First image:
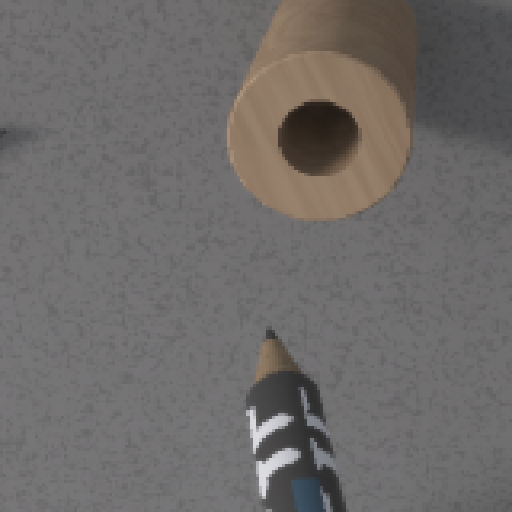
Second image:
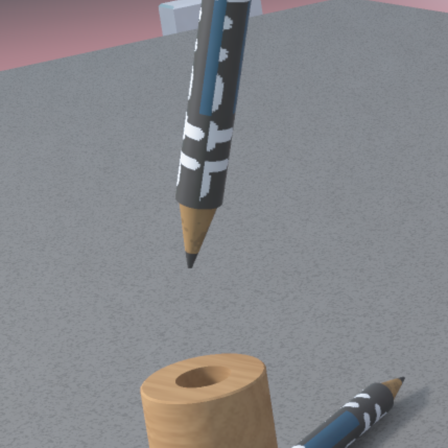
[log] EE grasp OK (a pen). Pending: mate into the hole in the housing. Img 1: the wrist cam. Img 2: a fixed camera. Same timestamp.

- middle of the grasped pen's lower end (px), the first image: (269, 330)
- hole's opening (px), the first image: (319, 138)
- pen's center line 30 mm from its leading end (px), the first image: (302, 495)
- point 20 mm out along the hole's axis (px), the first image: (307, 186)
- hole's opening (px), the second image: (203, 376)
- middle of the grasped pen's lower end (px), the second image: (189, 267)
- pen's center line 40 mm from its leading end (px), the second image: (217, 65)
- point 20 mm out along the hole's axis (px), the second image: (188, 281)
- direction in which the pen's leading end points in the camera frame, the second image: [-0.18, 0.94, 0.28]
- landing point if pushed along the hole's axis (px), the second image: (211, 406)
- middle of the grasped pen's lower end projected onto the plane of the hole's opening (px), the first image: (288, 247)
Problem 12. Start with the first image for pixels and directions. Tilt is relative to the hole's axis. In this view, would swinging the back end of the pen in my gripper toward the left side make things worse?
No
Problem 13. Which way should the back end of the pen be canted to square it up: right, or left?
It should be canted left.
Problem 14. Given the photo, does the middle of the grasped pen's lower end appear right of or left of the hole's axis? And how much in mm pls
left, 0.6 mm
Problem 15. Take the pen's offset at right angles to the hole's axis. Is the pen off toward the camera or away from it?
away
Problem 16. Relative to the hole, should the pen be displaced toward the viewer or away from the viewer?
Toward the viewer
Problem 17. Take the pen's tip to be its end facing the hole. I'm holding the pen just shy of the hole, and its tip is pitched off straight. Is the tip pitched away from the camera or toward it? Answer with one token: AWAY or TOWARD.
TOWARD
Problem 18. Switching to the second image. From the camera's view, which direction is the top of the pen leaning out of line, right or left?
Right
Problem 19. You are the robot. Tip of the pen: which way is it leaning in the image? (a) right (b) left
b
